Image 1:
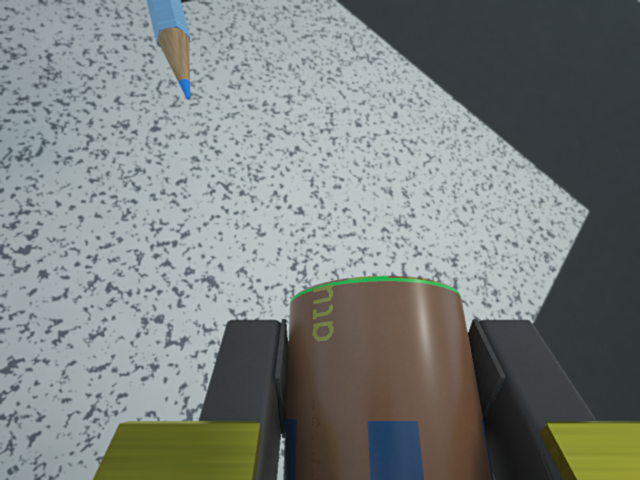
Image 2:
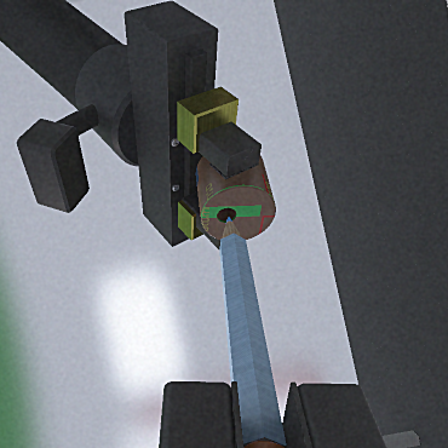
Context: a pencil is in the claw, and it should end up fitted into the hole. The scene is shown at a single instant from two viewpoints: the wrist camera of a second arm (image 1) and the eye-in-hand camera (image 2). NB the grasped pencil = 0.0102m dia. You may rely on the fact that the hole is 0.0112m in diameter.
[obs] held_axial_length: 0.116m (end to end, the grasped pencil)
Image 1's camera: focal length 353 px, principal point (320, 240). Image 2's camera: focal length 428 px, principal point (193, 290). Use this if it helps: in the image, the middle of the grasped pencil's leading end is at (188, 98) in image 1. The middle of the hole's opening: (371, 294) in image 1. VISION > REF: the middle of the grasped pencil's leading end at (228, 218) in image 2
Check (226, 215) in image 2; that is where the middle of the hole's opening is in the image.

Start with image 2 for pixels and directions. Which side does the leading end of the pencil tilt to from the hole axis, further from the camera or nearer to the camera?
further
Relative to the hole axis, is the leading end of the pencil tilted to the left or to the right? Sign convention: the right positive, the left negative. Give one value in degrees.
1
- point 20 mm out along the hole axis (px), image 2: (231, 241)
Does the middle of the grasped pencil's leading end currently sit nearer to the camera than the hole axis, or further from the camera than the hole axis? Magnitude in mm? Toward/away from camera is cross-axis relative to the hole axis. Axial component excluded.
nearer, 49.9 mm
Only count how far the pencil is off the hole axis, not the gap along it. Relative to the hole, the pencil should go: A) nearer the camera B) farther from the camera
B
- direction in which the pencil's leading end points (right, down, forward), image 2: [0.01, -0.57, 0.82]
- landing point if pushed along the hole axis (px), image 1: (148, 281)
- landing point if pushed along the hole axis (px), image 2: (214, 138)
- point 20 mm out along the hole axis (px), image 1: (366, 220)
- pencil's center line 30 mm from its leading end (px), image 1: (169, 24)
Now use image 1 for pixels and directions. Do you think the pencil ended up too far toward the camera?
Yes
